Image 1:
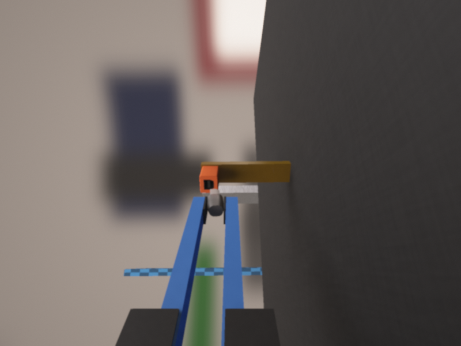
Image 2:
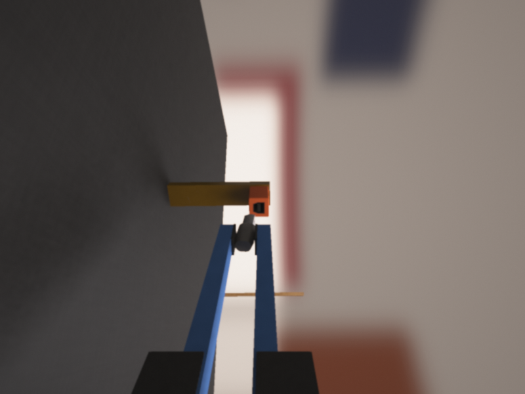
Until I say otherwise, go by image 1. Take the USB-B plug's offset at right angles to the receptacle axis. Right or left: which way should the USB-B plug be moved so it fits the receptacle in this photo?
left

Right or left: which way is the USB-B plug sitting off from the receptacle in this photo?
right

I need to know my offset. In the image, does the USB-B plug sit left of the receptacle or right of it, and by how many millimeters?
Right of it, 5.9 mm

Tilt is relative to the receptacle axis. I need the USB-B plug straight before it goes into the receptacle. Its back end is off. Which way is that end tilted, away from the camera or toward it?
Toward the camera.

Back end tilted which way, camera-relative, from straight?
Toward the camera.

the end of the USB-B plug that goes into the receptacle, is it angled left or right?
left
